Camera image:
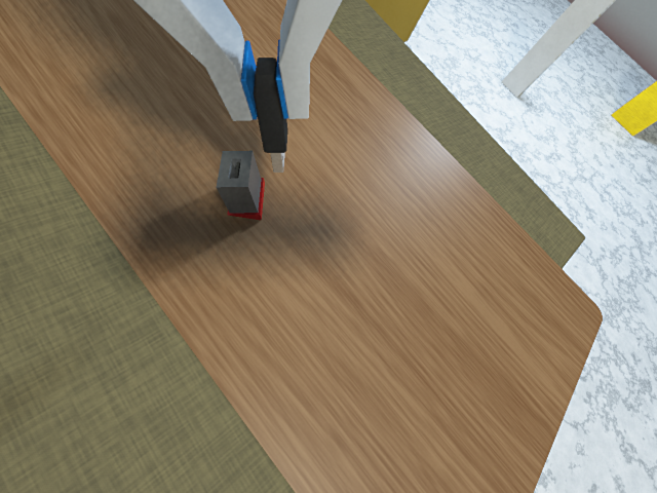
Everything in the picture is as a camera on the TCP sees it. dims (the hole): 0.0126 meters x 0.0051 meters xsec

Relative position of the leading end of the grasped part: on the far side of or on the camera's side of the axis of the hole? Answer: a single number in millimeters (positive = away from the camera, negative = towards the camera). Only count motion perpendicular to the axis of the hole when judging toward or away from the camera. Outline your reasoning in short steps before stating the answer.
Tip at [279, 163], hole at [234, 168]
Gap along the axis ≈ 14.6 mm
Pushed straight in, it lands at [283, 183]
Its miss has a component of 27.6 px towards the camera
Scale that way ≈ 1.59 px/mm
Offset = 27.6 / 1.59 = 17.4 mm
Answer: -17.4
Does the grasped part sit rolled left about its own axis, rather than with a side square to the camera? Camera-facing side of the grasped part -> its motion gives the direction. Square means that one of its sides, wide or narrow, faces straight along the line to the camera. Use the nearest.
Yes
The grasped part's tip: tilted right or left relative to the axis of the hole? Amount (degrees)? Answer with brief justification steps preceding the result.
Tip at [279, 163]
30 mm back along its center line: [270, 101]
If it were straight, that would be at [267, 106]
The difference has a component of 5.0 px right
At about 2.76 px/mm, that's 5.0 / 2.76 = 1.8 mm
Its tail end leans asin(1.8 / 30) = 3° that way, so its tip points left
Answer: 3 degrees left
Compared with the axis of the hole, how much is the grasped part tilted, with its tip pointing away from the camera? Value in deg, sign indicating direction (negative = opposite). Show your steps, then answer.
If it were straight, the grasped part would be seen about 42° from end-on
It's seen about 47° from end-on
Its tail end leans 47 - 42 = 5° away from the camera, so its tip points towards the camera
Answer: -5
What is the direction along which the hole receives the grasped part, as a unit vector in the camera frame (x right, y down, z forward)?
[0.01, 0.45, 0.89]
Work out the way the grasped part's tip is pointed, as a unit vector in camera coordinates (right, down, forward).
[-0.03, 0.52, 0.85]
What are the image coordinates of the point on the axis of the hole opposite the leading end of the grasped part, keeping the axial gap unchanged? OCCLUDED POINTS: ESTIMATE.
[226, 147]
